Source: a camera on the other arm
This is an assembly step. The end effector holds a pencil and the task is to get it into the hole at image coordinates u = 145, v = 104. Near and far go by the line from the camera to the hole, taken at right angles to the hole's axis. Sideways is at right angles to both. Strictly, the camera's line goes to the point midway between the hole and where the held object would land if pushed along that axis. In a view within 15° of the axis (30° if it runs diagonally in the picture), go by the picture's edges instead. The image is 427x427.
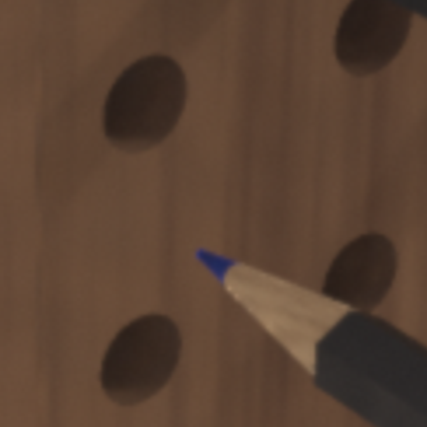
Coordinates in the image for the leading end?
(199, 252)
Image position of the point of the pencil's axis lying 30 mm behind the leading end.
(394, 382)
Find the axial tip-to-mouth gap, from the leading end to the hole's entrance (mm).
9 mm
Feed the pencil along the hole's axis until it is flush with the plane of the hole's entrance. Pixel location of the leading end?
(146, 218)
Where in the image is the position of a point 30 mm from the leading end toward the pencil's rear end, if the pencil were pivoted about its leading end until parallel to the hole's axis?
(389, 375)
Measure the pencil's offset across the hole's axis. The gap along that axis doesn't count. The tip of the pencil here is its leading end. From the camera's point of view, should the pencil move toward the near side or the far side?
Toward the near side.
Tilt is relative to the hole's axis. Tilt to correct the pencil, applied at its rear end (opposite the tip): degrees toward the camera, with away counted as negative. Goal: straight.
2°
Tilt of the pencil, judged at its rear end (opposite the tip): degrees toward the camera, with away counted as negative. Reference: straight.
-2°
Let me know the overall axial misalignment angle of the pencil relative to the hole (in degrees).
3°
